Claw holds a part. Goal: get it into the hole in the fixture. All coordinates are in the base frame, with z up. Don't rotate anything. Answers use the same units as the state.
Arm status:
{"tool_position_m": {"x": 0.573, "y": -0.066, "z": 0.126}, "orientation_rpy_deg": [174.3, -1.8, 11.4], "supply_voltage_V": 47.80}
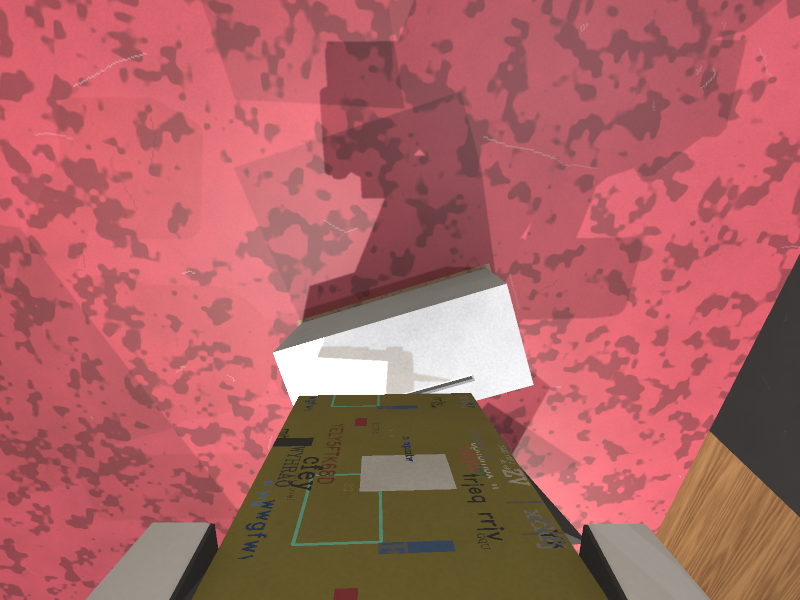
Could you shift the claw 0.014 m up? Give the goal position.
{"x": 0.573, "y": -0.066, "z": 0.140}
